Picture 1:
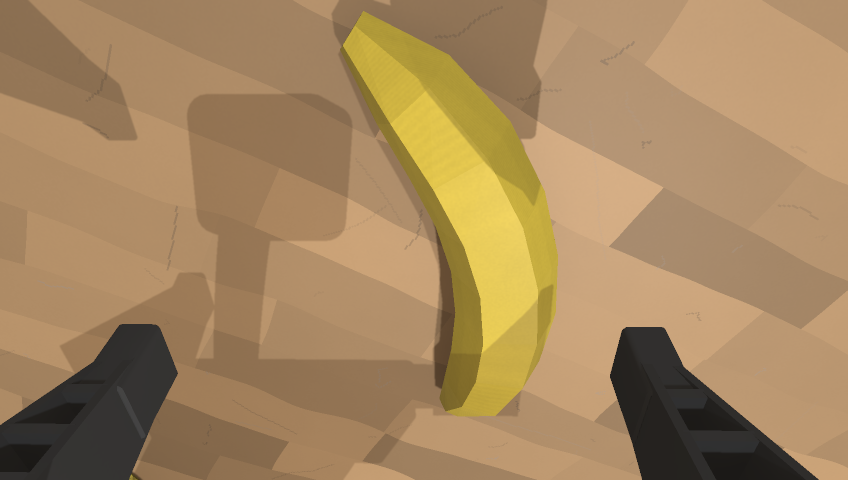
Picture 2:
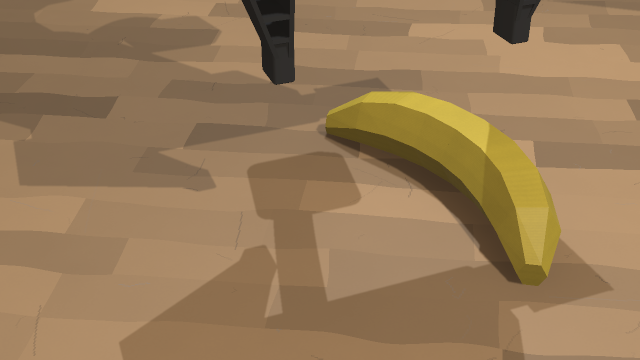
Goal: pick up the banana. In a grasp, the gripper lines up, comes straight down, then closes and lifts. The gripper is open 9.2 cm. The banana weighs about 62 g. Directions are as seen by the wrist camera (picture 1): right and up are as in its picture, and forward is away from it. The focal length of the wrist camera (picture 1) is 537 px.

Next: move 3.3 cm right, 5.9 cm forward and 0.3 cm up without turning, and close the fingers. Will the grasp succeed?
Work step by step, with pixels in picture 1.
Open fingertips: (359, 303) and (652, 304)
Their height above the table: 0.7 cm
Way in: clear.
The fingers overlap it by 1.9 cm from their tips.
Width at the pads: 3.0 cm
Once gripped, the pads press on it head-on.
Weight: about 62 g
Center of mass: (481, 264), 2.0 cm horizontally from the middle of where it's gripped
The pads can hold that.
Answer: Yes
